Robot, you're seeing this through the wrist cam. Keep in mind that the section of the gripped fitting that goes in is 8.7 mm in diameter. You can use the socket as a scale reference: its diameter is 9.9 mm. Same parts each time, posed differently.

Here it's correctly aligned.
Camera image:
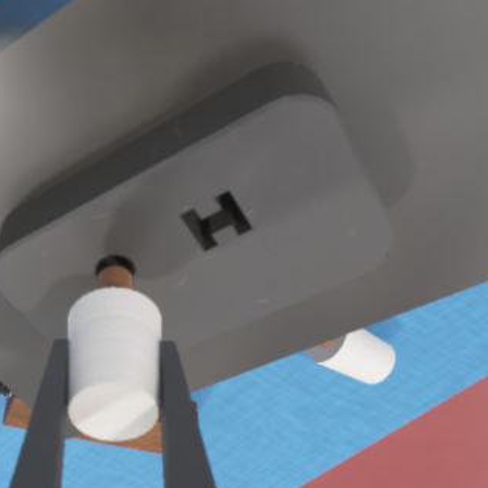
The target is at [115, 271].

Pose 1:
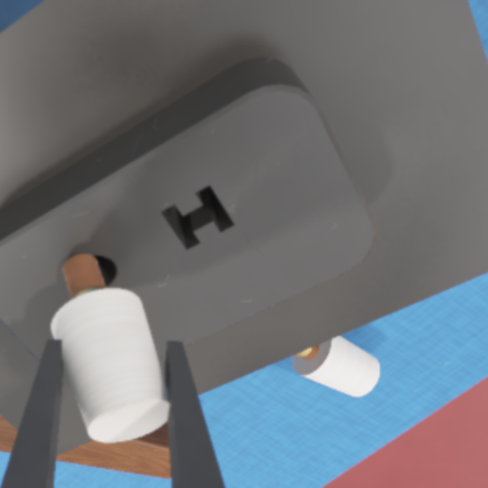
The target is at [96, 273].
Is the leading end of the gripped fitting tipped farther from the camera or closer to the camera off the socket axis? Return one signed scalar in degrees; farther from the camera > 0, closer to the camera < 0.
-16
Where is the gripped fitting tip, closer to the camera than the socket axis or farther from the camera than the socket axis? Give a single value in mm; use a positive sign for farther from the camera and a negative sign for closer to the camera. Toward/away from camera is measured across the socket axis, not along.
-3.5
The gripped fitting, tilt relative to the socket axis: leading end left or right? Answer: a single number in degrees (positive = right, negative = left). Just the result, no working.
-15
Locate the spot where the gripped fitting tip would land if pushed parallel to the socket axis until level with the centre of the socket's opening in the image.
[79, 261]

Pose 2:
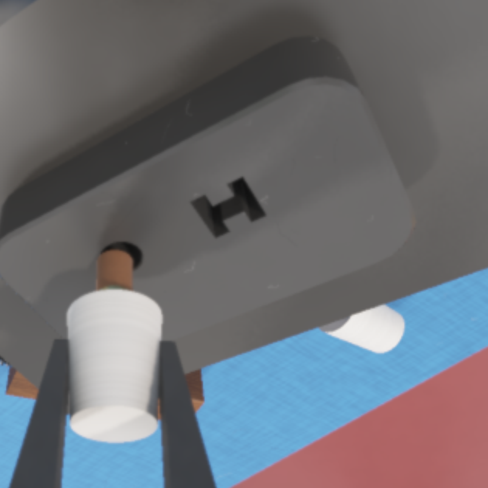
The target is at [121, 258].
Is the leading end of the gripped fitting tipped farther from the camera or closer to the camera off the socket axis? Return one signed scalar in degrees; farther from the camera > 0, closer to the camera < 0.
-9
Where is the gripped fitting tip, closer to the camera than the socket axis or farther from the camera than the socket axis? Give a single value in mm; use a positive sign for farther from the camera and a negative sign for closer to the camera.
+0.2
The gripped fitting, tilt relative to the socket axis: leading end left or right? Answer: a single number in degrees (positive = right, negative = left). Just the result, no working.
0
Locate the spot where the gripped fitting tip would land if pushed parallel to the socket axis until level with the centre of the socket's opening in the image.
[114, 258]

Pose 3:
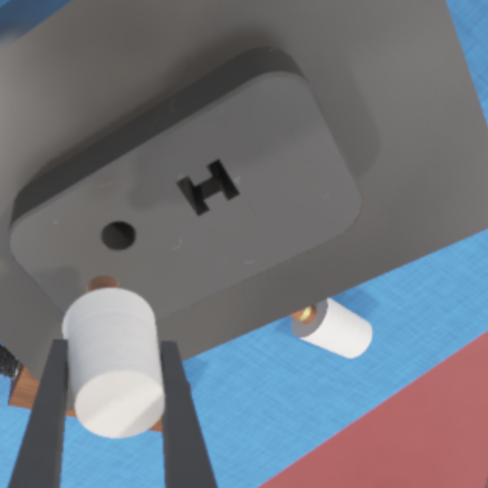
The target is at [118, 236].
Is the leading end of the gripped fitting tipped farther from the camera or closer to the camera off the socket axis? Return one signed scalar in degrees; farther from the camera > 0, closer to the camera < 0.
+5
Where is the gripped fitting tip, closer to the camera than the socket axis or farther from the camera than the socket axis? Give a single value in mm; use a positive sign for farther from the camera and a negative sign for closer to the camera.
-1.3
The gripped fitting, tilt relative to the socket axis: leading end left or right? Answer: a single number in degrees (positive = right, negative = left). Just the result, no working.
-4
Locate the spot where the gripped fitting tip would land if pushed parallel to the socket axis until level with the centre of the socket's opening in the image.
[102, 233]

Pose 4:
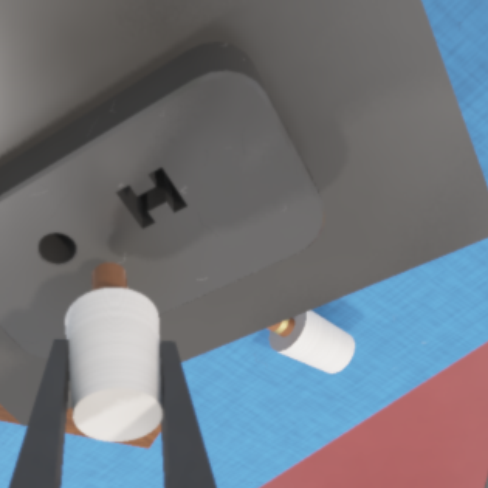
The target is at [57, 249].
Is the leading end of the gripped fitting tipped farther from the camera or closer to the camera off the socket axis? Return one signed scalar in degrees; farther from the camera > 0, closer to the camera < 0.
-4
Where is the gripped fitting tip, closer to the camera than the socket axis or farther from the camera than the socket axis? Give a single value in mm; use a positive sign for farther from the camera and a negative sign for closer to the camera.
+0.4
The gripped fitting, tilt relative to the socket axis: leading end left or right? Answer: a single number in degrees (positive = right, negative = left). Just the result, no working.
-4
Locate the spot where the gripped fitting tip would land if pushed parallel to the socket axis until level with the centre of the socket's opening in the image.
[109, 254]
